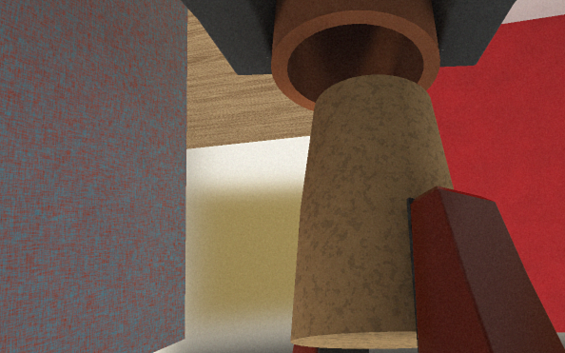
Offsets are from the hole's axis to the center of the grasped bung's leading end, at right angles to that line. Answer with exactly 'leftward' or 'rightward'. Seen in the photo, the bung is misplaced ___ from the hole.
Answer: rightward
